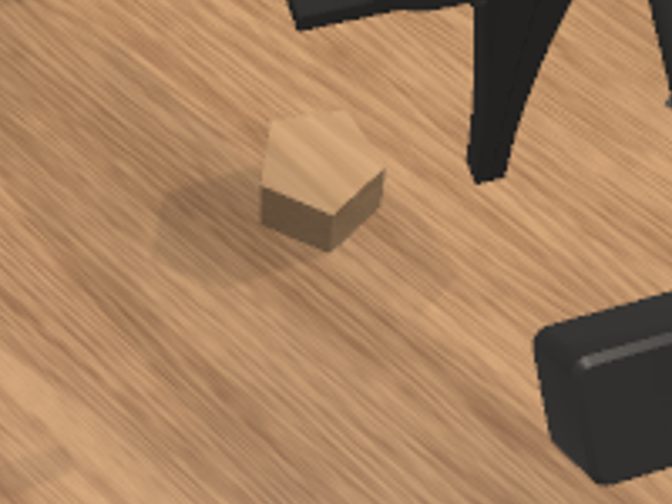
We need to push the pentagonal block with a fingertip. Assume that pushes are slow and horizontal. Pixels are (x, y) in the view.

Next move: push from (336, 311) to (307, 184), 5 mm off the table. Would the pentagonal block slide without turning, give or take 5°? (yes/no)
yes
